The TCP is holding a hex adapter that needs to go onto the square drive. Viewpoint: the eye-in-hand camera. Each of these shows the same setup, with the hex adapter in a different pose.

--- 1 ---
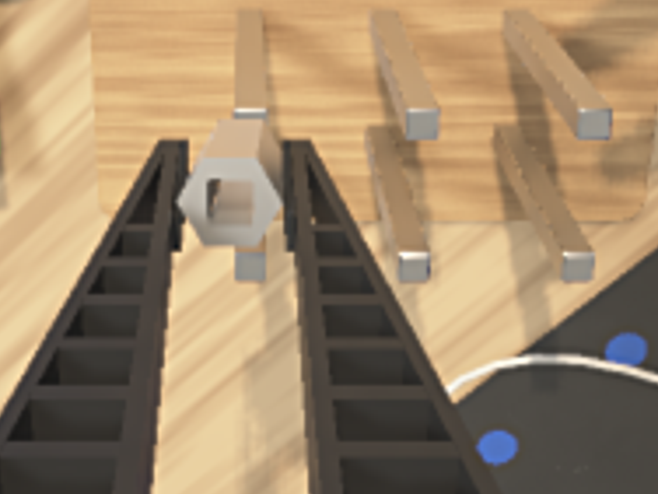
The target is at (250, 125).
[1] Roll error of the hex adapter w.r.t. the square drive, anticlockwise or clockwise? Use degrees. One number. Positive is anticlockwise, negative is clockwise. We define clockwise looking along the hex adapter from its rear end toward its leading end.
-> 0
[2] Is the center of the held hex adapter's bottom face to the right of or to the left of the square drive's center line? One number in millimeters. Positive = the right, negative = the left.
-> -1.7
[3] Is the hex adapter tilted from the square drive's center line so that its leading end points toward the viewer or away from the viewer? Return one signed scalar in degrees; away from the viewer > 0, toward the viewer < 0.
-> +12
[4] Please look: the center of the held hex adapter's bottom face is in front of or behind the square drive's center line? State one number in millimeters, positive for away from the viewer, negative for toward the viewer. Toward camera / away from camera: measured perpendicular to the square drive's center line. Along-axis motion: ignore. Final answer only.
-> -1.7
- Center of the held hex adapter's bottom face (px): (241, 156)

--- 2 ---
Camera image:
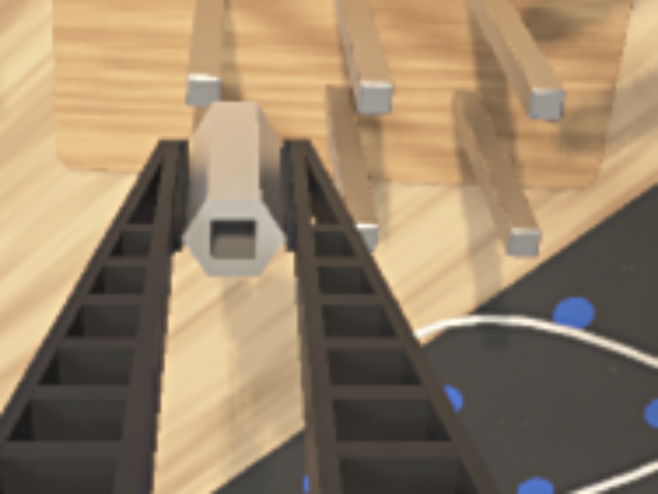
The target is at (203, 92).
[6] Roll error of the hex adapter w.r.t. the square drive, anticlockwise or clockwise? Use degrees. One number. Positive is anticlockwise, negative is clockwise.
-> +2
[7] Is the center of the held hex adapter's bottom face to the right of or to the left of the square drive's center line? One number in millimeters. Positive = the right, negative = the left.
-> +6.2
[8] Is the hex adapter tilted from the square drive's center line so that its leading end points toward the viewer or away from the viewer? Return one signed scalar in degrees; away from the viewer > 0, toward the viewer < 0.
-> +1
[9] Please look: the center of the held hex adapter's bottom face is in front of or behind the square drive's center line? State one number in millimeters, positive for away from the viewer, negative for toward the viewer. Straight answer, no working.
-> -0.6
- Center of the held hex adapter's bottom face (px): (235, 136)

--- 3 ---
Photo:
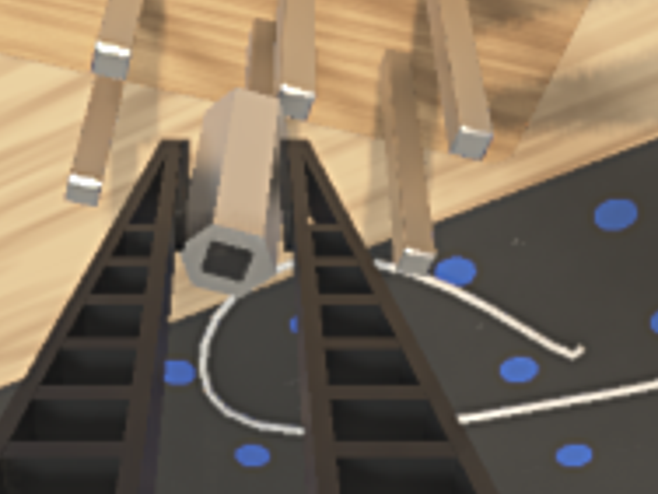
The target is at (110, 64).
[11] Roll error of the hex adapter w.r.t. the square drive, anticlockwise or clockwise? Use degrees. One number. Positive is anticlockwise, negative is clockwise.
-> -2
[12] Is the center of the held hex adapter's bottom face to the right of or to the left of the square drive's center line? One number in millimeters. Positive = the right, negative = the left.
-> +24.7
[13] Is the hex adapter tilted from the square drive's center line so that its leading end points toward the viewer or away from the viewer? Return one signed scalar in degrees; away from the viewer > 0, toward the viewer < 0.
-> +1
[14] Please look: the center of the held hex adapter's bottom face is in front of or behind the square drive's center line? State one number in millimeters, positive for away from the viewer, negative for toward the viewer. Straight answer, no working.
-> +4.6
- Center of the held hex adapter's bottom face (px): (247, 121)

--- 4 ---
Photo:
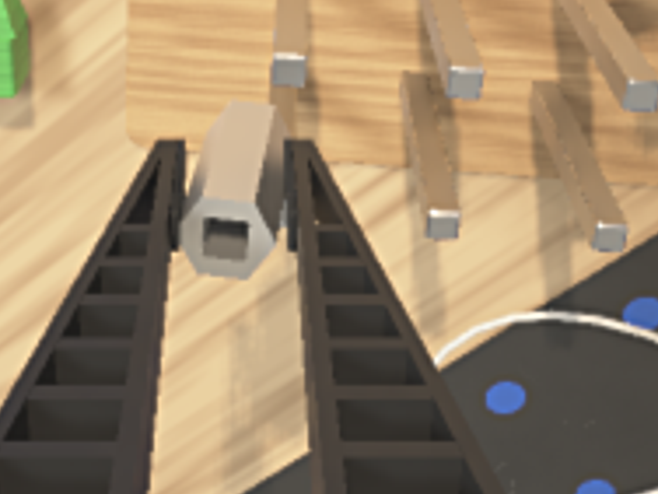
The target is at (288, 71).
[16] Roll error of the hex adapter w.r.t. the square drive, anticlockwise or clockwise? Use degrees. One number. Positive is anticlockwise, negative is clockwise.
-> -1
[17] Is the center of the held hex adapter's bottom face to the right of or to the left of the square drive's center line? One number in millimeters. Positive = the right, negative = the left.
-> -6.1
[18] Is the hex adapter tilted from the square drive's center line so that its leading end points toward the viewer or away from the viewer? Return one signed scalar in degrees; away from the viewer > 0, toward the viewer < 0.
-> +1
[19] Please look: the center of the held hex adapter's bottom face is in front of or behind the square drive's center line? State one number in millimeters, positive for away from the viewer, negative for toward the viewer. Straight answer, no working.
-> +4.9
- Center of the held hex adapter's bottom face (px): (250, 136)

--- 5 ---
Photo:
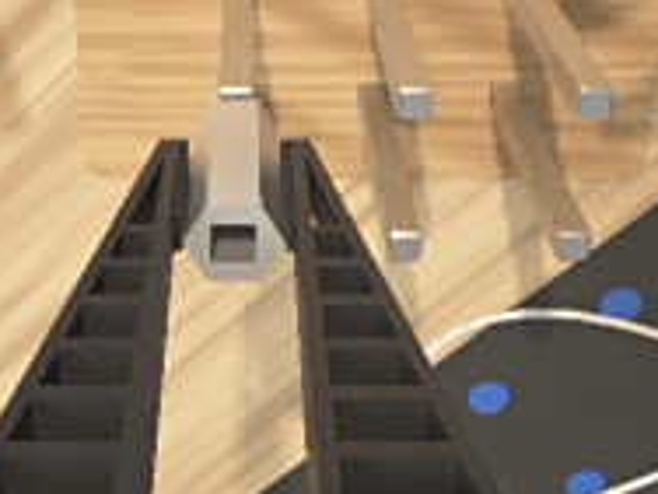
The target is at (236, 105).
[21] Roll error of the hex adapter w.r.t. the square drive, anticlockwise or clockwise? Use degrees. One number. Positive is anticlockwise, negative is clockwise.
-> 0
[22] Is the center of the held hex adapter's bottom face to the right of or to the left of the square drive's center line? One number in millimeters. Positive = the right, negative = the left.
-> 0.0
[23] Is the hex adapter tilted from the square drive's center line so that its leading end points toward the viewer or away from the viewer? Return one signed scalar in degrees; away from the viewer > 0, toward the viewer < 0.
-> 0
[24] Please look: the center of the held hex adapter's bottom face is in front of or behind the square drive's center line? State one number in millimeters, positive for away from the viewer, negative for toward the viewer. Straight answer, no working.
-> 0.0
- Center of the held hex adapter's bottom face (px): (235, 133)

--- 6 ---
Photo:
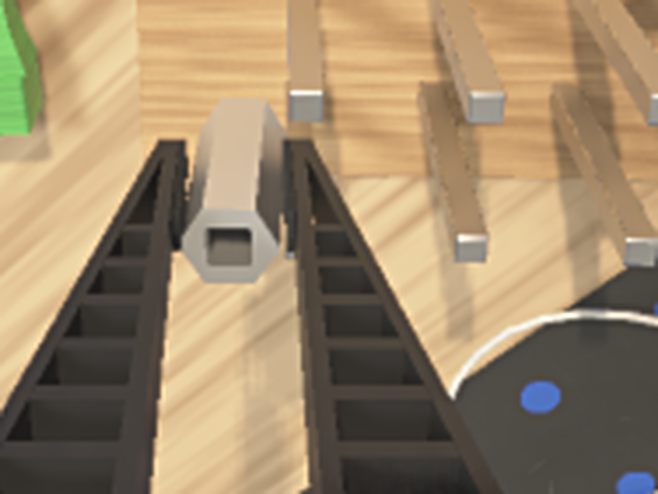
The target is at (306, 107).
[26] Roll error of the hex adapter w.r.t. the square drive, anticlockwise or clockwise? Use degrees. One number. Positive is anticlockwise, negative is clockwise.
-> 0
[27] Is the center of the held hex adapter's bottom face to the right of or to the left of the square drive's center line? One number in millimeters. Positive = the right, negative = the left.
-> -11.0
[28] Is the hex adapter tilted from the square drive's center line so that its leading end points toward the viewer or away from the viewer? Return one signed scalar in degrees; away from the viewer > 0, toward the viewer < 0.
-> -1
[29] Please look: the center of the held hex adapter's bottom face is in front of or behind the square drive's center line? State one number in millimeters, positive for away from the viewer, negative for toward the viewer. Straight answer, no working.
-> -1.0
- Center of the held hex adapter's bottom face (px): (243, 131)

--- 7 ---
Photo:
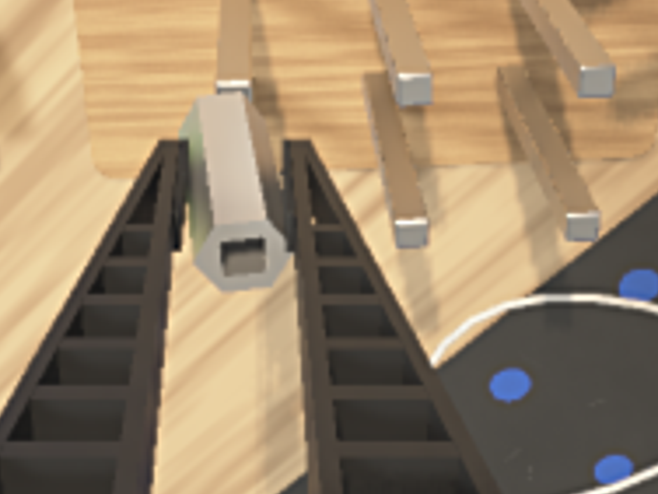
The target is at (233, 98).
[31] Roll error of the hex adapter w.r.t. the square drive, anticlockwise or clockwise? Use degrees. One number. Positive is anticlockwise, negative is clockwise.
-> +1
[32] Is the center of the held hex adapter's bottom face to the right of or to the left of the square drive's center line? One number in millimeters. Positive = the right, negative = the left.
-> -1.9
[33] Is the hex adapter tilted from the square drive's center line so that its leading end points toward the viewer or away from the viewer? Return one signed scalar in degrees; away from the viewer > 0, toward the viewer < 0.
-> -7
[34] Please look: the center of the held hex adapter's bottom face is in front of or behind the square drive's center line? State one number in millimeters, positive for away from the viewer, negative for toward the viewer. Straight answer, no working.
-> +0.2
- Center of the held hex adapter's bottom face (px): (222, 124)

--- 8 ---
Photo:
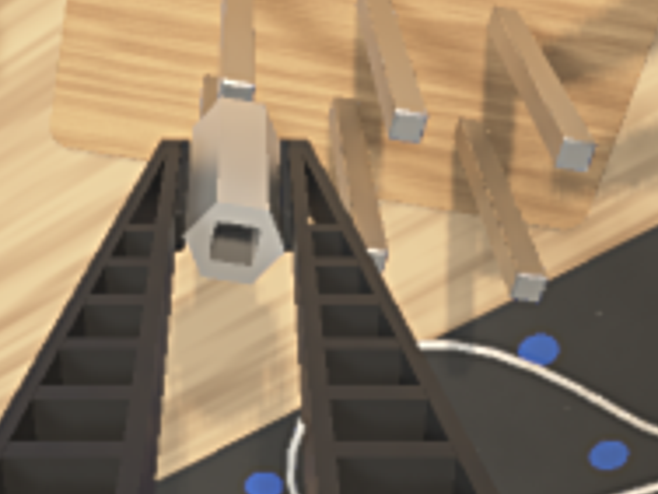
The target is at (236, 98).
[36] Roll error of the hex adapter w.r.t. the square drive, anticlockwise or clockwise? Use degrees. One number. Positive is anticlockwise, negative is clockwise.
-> 0
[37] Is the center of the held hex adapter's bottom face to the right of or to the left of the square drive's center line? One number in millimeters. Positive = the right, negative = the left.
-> +0.1
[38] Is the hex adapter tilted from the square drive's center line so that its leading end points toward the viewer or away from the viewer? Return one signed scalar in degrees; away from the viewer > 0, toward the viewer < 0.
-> 0
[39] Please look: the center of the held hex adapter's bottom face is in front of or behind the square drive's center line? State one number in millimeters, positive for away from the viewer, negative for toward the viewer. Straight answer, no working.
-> 0.0
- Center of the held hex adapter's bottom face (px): (236, 133)
